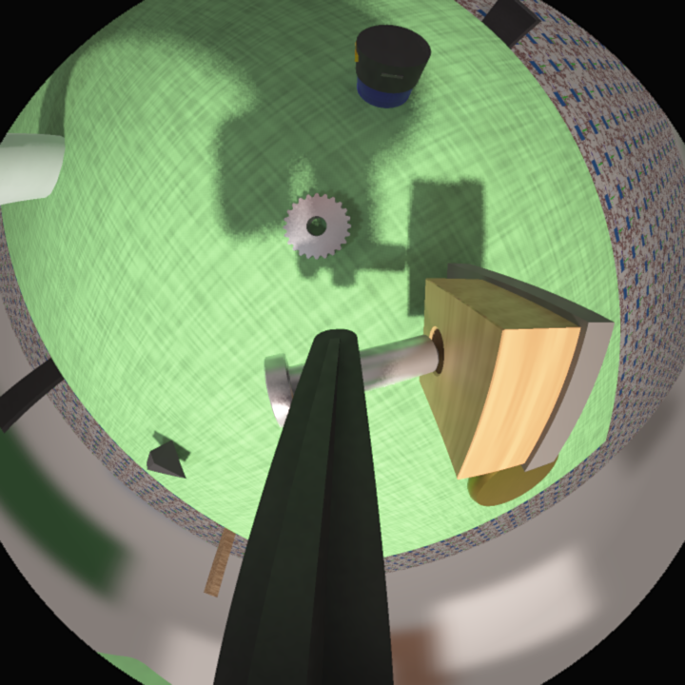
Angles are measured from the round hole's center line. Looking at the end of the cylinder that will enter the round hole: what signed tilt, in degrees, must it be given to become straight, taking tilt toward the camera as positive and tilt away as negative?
14°
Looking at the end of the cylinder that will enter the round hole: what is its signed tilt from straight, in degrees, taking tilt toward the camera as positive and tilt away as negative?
-14°
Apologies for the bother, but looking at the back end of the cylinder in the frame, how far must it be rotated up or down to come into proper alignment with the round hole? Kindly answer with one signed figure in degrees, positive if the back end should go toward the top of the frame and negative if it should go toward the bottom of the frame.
+11°
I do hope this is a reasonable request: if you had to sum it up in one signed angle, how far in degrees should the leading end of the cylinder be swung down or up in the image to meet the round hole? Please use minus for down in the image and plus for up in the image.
-11°
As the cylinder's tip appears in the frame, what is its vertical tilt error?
Tip tilted up
